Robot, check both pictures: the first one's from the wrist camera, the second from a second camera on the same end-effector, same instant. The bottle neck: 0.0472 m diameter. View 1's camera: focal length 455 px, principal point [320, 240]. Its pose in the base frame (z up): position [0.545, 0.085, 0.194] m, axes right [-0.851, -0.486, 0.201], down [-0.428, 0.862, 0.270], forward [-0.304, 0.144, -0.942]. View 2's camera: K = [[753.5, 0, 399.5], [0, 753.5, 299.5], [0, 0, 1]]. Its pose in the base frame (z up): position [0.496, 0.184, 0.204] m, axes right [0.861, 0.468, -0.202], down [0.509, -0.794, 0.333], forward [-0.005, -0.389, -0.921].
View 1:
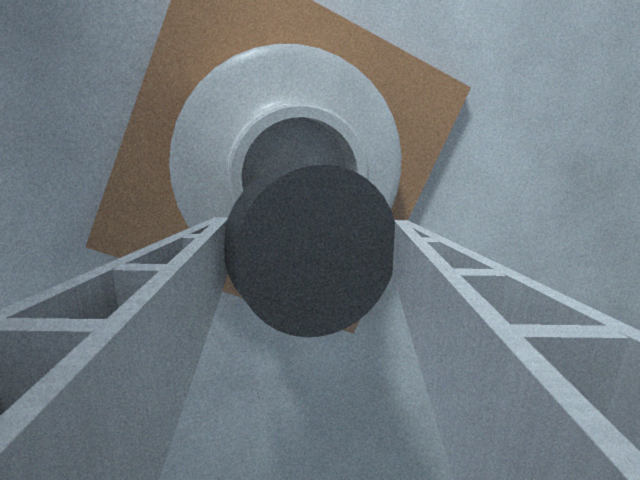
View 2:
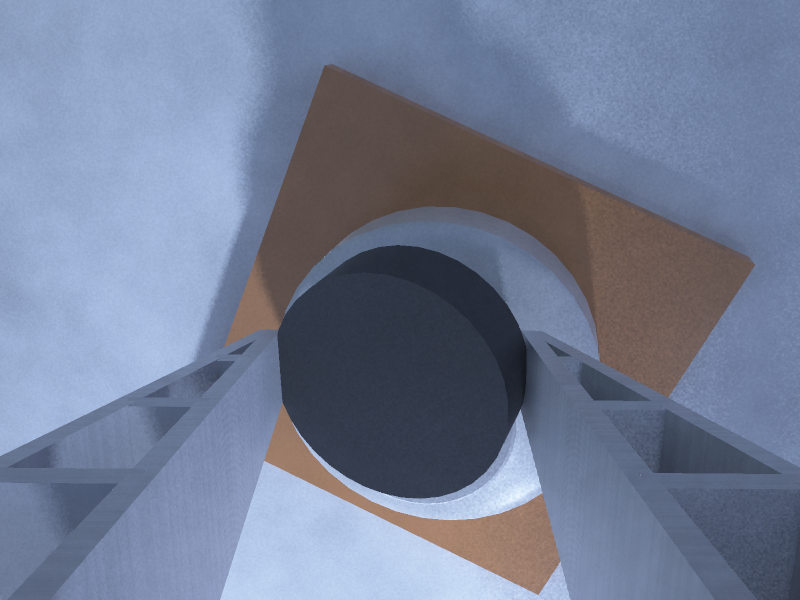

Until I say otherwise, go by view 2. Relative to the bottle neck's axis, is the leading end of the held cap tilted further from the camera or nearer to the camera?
nearer
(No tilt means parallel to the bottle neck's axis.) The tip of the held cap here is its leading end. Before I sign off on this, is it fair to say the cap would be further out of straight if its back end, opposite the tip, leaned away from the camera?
Yes
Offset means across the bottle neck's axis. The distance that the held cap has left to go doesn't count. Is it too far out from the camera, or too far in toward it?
Too far in toward the camera, 19.3 mm.
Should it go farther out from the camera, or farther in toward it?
Farther out from the camera, 19.3 mm.
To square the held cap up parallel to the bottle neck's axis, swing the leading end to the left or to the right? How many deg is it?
9 degrees left
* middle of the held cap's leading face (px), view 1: [302, 242]
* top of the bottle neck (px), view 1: [301, 178]
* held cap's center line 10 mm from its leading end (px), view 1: [313, 249]
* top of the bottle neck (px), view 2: [416, 422]
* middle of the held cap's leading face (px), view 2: [414, 355]
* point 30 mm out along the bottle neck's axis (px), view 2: [389, 493]
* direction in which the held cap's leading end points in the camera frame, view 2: [0.38, -0.38, 0.84]
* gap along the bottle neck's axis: 0.0064 m
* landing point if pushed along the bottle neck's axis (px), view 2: [419, 344]
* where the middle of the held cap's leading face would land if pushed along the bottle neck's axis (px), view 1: [299, 237]
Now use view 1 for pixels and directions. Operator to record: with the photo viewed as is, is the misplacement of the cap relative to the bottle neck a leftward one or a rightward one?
Leftward
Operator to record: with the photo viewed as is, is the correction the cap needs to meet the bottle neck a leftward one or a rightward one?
Rightward
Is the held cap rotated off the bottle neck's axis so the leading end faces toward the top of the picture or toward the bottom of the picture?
down
